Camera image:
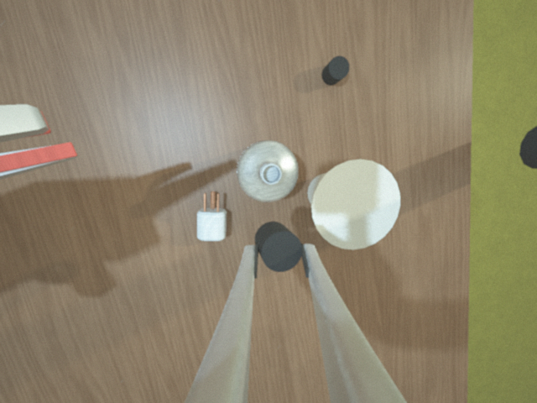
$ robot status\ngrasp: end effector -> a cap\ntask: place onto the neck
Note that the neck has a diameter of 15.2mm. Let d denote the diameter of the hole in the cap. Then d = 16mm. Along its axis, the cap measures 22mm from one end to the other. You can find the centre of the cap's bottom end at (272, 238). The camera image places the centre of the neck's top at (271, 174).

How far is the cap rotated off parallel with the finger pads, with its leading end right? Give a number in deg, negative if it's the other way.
-12

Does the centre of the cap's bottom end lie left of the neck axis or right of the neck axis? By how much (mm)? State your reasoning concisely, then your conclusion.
Leading end at (272, 238), neck at (271, 174)
Gap along the axis ≈ 42.7 mm
Pushed straight on, it lands at (265, 219)
Its miss has a component of 6.3 px left
Scale that way ≈ 1.36 px/mm
Offset = 6.3 / 1.36 = 4.6 mm
=> Left, 4.6 mm

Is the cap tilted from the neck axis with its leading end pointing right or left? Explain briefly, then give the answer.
Leading end at (272, 238)
20 mm back along its center line: (281, 250)
If it were straight, that would be at (276, 252)
The difference has a component of 4.4 px right
At about 2.02 px/mm, that's 4.4 / 2.02 = 2.2 mm
Its tail end leans asin(2.2 / 20) = 6° that way, so its leading end points left
=> Left

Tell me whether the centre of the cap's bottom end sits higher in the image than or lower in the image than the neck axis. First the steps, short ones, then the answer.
Leading end at (272, 238), neck at (271, 174)
Gap along the axis ≈ 42.7 mm
Pushed straight on, it lands at (265, 219)
Its miss has a component of 45.0 px down in the image
Scale that way ≈ 1.35 px/mm
Offset = 45.0 / 1.35 = 33.3 mm
=> Lower

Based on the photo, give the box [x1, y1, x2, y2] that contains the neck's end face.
[261, 163, 281, 184]

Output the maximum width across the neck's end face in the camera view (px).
21 px

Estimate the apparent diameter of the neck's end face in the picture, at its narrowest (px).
21 px
